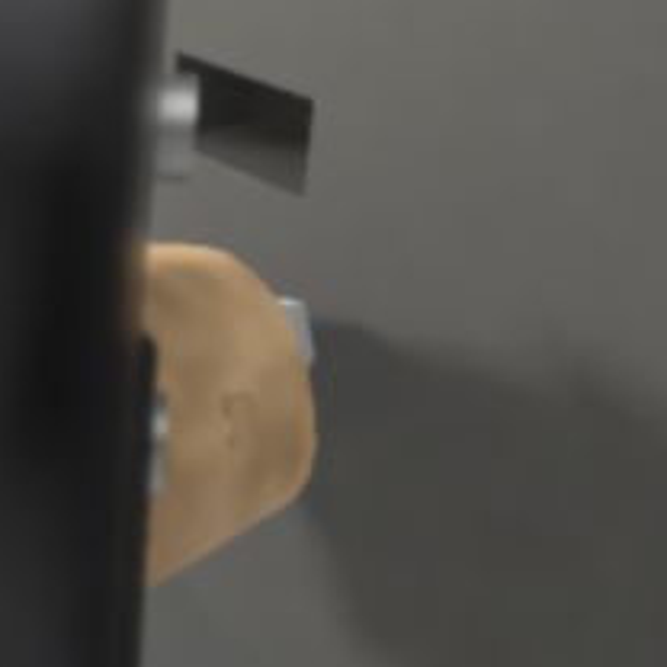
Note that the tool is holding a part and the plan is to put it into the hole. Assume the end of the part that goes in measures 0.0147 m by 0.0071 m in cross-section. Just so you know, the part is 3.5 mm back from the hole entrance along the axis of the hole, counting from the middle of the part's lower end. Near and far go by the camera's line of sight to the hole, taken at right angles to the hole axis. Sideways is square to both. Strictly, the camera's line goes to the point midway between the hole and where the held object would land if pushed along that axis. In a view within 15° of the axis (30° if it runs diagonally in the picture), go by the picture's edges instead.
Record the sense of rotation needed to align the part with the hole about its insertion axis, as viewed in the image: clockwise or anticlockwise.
clockwise
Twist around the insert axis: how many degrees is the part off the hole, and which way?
21°, counterclockwise
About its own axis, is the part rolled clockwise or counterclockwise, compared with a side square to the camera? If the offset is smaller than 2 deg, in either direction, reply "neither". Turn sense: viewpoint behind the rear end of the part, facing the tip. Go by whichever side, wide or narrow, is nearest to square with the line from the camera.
Clockwise
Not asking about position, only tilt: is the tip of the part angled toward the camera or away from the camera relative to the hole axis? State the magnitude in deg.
Toward, 1 deg
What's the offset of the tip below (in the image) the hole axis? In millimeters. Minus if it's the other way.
18
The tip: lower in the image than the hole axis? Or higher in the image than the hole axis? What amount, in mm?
Lower, 18 mm
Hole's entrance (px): [236, 123]
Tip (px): [267, 325]
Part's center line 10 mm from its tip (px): [185, 362]
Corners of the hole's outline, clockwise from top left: [176, 52], [313, 101], [301, 200], [168, 142]
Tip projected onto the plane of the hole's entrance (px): [293, 313]
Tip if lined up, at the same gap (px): [210, 130]
